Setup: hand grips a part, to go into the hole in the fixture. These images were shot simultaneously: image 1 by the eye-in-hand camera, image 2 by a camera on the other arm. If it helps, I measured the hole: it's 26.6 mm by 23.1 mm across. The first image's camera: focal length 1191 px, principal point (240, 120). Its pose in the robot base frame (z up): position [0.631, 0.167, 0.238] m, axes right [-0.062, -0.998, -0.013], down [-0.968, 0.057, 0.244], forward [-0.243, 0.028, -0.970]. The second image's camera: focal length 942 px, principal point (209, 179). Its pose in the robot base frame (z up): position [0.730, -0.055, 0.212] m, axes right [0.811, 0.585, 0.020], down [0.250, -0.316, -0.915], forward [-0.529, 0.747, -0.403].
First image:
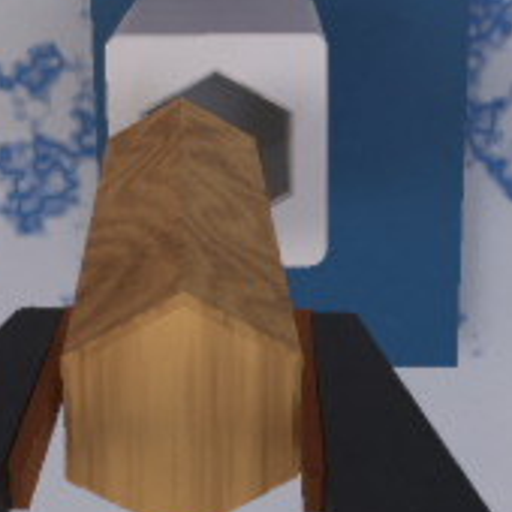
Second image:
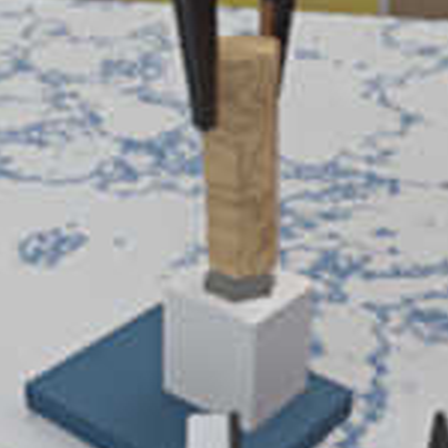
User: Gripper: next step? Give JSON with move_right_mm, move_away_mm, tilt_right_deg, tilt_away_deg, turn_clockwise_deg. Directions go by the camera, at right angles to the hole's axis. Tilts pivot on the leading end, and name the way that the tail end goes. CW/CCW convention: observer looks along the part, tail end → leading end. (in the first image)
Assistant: {"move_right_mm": 5.1, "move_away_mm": -3.3, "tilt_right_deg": -4, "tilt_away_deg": -1, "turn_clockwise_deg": -1}
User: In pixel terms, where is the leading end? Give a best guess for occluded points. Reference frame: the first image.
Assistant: (181, 177)
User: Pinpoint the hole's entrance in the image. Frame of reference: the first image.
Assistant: (217, 153)
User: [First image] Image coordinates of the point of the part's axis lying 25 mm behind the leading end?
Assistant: (181, 233)
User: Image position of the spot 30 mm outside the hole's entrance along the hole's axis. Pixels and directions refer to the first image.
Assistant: (210, 213)
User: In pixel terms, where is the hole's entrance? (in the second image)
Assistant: (239, 282)
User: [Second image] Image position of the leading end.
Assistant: (244, 260)
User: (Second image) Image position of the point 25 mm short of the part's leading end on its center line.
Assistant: (242, 194)
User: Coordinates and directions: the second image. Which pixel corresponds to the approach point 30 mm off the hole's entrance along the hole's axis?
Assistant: (242, 201)
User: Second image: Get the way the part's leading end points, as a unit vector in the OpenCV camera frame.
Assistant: [0.04, 0.90, 0.43]
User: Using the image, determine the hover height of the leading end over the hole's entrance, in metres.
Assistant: 0.0053
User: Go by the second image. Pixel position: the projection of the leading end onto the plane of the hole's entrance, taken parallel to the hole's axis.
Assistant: (243, 273)
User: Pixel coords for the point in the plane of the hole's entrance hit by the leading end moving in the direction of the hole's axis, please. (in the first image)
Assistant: (183, 167)
